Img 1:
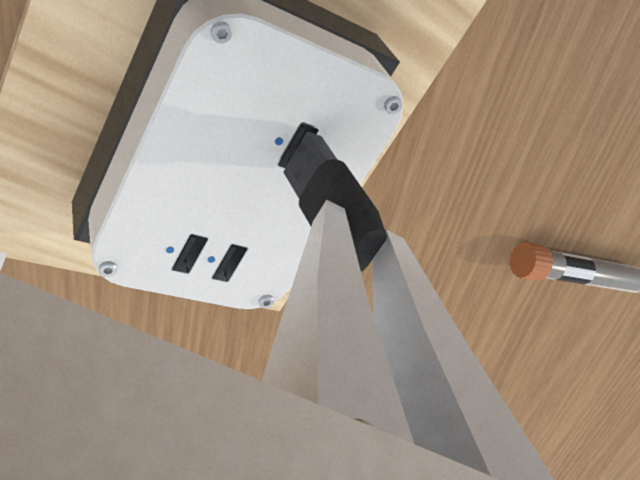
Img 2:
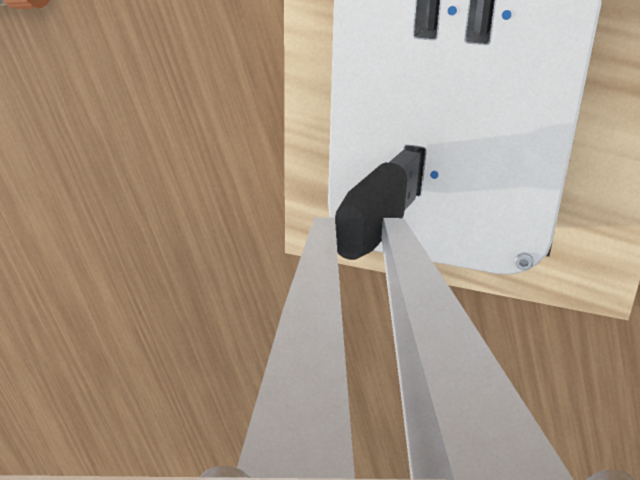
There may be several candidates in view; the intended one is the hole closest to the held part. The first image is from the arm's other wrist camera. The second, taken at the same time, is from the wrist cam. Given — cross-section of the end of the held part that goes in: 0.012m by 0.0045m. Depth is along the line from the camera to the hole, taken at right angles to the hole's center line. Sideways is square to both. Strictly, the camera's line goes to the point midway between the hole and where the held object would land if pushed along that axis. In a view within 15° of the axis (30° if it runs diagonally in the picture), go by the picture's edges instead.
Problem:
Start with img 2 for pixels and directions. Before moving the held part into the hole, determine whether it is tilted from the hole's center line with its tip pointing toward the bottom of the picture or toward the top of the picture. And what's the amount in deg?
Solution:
0°

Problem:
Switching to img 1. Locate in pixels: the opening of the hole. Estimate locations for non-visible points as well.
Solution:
(297, 147)

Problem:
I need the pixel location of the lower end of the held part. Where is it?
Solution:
(301, 153)

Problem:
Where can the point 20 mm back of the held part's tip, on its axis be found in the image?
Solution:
(335, 206)

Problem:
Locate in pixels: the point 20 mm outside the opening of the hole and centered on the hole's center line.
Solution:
(322, 196)

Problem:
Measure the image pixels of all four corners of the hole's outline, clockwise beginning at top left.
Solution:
(301, 122), (319, 129), (294, 171), (276, 165)

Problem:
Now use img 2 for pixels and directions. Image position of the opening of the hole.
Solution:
(412, 171)

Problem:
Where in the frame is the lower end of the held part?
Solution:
(409, 174)

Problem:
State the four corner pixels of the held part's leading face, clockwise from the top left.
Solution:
(402, 149), (420, 152), (415, 199), (398, 195)

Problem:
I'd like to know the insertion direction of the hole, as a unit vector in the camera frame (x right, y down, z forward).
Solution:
[0.34, -0.44, 0.83]

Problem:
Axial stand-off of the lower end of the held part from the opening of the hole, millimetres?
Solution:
2.6 mm

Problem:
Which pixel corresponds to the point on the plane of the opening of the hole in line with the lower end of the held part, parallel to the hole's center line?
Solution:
(411, 171)

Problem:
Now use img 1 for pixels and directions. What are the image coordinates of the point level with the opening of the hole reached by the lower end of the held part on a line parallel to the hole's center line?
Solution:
(298, 147)
